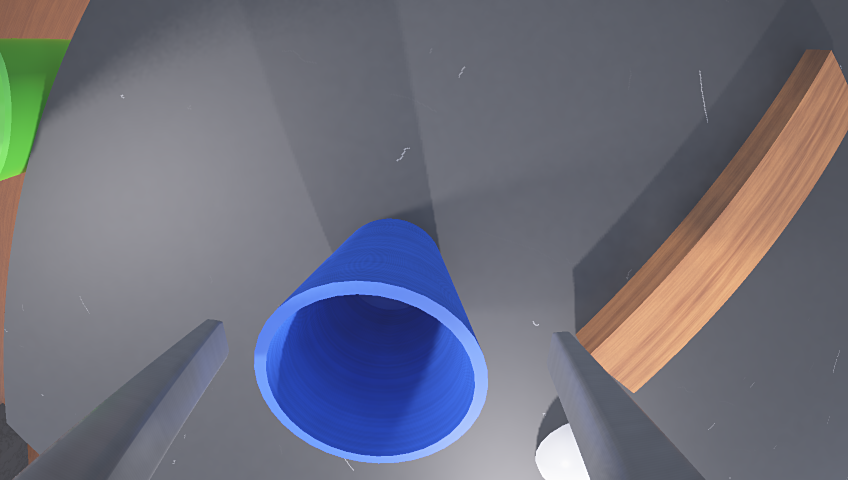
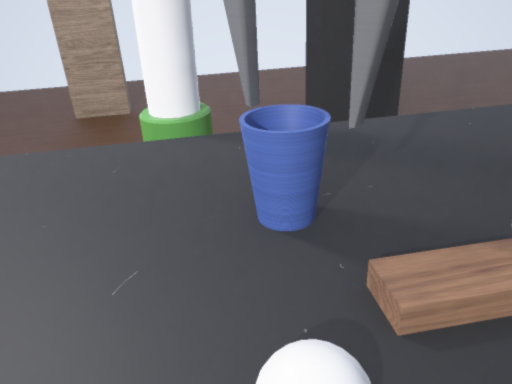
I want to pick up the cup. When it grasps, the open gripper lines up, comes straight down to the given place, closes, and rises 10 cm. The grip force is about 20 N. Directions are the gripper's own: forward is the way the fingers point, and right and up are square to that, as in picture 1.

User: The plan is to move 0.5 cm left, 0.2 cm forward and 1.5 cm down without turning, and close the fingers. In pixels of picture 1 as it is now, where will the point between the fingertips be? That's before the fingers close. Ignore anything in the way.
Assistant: (368, 387)

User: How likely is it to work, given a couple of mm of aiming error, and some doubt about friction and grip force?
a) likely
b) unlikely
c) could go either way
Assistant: a

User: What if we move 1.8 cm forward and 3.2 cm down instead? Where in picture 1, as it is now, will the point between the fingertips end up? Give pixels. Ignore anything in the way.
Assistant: (391, 396)

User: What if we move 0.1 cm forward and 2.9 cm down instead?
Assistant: (385, 426)
